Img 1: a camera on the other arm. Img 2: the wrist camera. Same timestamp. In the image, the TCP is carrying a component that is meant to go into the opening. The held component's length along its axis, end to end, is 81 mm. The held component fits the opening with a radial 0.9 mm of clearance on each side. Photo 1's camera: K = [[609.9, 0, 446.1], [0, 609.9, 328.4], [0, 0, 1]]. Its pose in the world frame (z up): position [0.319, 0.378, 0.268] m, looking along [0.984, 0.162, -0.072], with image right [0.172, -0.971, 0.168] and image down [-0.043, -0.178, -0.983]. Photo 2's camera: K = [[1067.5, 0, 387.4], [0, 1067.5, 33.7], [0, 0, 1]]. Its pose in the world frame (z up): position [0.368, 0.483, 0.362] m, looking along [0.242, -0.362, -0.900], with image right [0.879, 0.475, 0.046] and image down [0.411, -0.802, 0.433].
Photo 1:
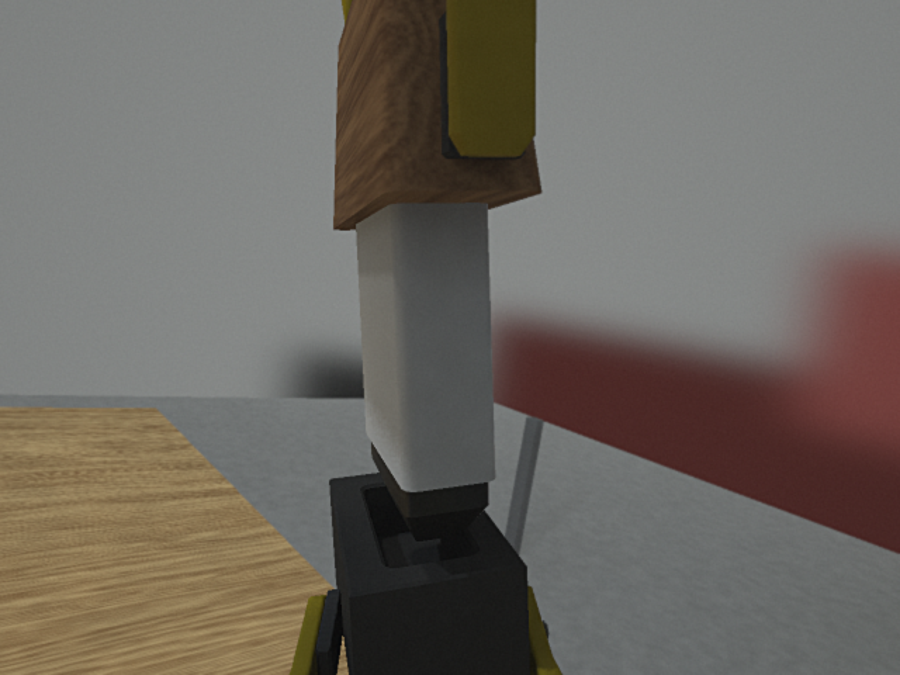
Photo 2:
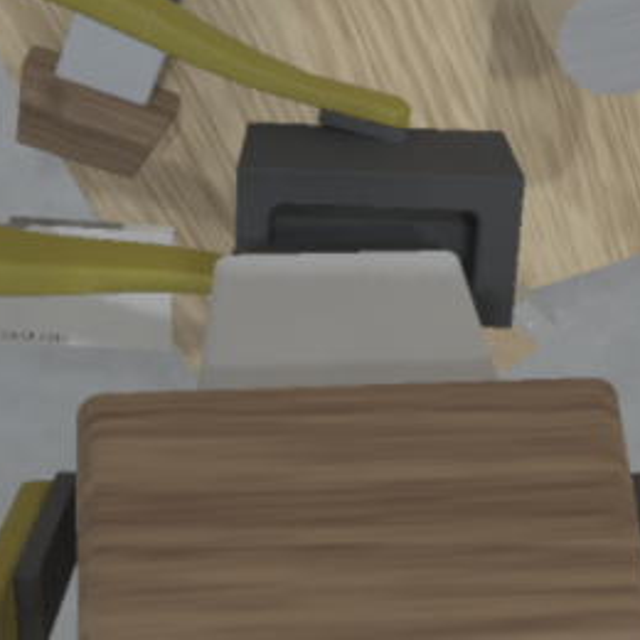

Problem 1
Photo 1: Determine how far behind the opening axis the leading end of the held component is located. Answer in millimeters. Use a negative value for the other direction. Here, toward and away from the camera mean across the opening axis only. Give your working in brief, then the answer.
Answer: Photo 1: tip at [424, 516], opening at [412, 515]
Photo 2: tip at [334, 262], opening at [373, 252]
Let g be the gap along the axis, d the offset away from photo 1's camera, and s the offset to the right in photo 1
s ≈ 2.0 mm
In photo 1 it looks -0.3 mm out along the axis: 0.91 g + 0.41 d = -0.3
In photo 2 it looks -6.1 mm across the axis (right is positive): 0.95 d - 0.32 s = -6.1
Solving: g = 2.3 mm, d = -5.7 mm
=> -5.7
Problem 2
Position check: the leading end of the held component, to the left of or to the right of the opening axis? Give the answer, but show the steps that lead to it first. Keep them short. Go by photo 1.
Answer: Tip at [424, 516], opening at [412, 515]
Gap along the axis ≈ 2.2 mm
Pushed straight in, it lands at [425, 529]
Its miss has a component of 11.7 px to the right
Scale that way ≈ 5.96 px/mm
Offset = 11.7 / 5.96 = 2.0 mm
=> Right
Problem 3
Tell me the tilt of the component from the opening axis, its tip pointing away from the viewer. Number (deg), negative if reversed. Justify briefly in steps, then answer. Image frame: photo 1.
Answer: If it were straight, the component would be seen about 65° from end-on
It's seen about 68° from end-on
Its tail end leans 68 - 65 = 3° away from the viewer, so its tip points toward the viewer
=> -3
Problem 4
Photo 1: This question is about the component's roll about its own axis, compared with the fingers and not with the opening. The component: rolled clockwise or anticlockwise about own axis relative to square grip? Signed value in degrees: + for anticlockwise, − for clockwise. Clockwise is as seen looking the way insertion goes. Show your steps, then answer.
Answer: Across its tip, its midline runs from [403, 519] to [445, 513]
Square in the fingers, that would run from [403, 519] to [445, 513]
So it's rolled about 0°
=> 0
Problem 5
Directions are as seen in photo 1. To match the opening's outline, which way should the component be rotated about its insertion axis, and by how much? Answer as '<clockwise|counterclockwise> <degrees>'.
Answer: clockwise 2
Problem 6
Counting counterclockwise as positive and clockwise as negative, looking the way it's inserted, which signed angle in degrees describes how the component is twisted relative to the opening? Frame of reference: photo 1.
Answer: 2°
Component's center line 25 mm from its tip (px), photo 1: [418, 364]
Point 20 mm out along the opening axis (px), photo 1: [407, 402]
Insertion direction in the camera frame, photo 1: [0.04, 0.99, 0.13]
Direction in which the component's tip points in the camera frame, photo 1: [0.04, 0.99, 0.09]
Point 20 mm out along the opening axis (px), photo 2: [379, 314]
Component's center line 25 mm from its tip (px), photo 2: [342, 349]
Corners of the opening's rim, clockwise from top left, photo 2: [270, 206], [480, 213], [473, 296], [267, 290]
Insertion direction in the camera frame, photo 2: [-0.05, -0.23, 0.97]
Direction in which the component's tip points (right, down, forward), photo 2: [-0.09, -0.24, 0.97]
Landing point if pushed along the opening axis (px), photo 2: [334, 256]
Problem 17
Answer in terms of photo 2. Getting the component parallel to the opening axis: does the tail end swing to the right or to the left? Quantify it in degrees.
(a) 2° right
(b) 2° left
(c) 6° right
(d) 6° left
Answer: b
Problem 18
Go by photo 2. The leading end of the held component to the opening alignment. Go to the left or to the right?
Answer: Right
